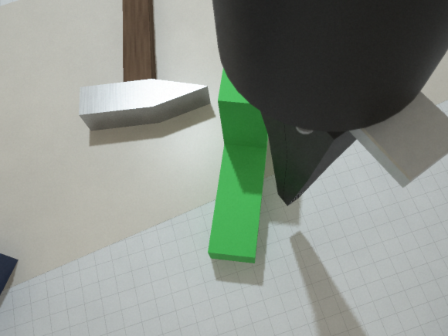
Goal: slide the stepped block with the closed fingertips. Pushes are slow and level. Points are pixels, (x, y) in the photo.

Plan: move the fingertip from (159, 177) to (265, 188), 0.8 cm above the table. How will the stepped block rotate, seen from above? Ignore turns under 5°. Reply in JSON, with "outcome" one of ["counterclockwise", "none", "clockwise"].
{"outcome": "counterclockwise"}
